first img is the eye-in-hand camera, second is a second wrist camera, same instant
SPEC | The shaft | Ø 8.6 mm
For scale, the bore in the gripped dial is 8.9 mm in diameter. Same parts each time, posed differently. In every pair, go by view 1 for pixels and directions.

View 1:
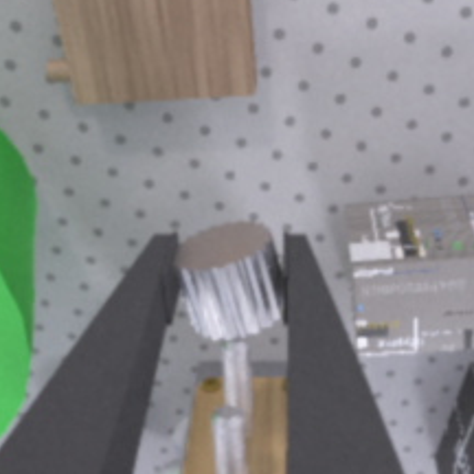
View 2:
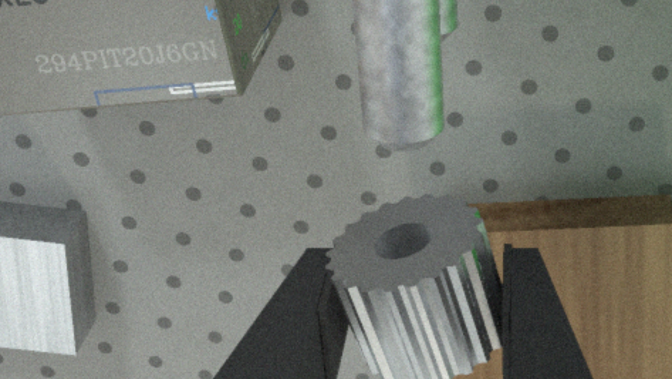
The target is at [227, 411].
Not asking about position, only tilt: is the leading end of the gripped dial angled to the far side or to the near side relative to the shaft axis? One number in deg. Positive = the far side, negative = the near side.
-6

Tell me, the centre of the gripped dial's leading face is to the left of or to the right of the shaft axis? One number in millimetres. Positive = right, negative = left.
5.0

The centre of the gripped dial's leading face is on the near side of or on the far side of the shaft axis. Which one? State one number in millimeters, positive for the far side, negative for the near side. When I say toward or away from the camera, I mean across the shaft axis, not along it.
1.6
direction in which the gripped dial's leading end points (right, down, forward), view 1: [0.22, 0.85, 0.47]

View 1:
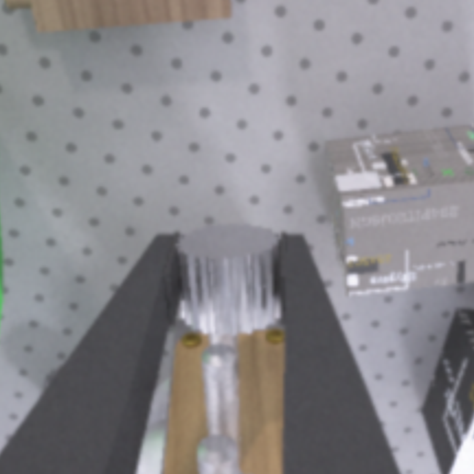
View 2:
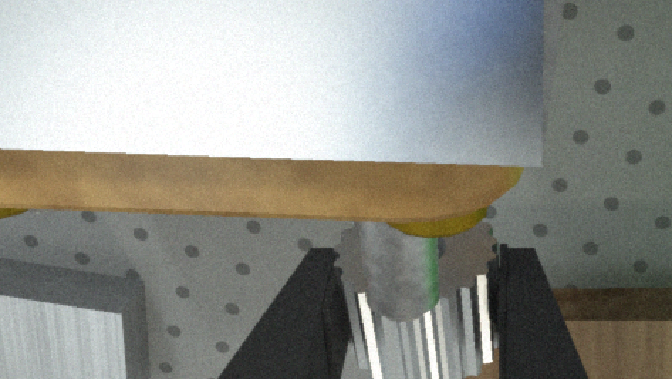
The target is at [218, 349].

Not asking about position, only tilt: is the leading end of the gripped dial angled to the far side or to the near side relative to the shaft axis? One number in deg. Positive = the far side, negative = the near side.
-11

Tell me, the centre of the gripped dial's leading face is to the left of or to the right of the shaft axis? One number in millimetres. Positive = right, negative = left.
4.2

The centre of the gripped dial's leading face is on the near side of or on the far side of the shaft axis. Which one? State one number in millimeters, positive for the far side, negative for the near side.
0.7
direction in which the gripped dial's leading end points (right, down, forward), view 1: [0.03, 0.92, 0.39]

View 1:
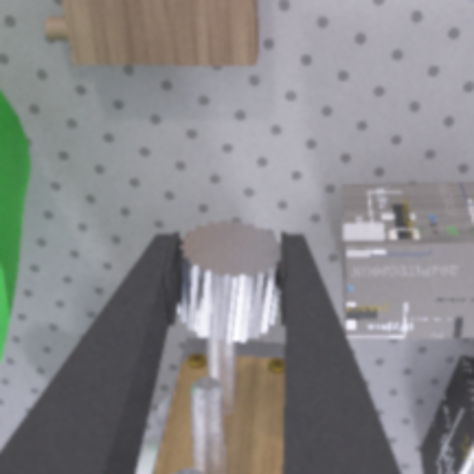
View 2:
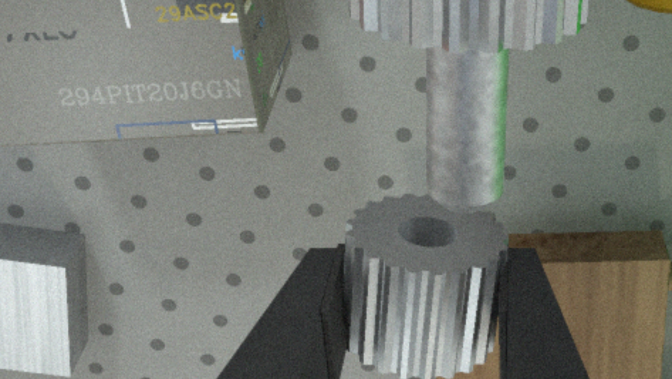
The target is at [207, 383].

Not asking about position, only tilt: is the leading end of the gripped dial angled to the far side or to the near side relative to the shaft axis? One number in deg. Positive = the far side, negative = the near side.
1

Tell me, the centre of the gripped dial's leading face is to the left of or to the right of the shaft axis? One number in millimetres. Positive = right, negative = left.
5.2

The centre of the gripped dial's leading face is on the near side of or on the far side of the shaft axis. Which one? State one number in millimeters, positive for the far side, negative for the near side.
1.1
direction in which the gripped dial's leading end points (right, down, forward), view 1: [-0.13, 0.82, 0.56]

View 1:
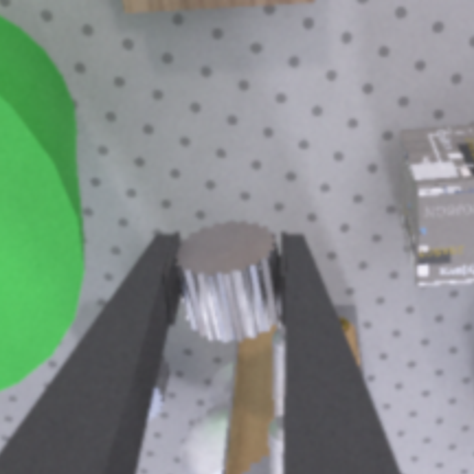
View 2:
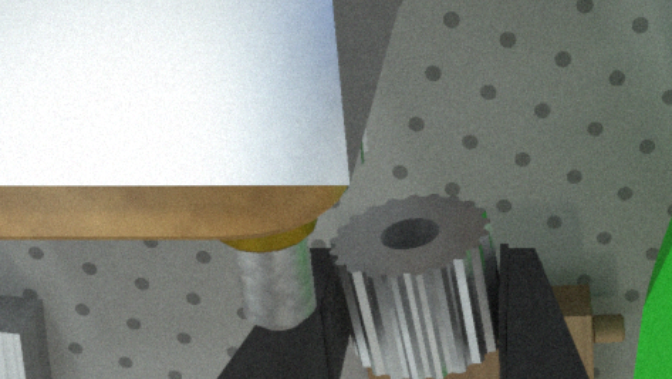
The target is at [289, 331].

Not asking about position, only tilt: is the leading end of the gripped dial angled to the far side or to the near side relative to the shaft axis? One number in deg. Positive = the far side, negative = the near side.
-1

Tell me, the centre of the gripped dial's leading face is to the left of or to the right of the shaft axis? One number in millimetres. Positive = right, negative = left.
-12.5

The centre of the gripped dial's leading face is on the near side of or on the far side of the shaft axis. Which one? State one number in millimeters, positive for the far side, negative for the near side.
0.9
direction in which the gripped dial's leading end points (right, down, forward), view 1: [0.12, 0.83, 0.55]
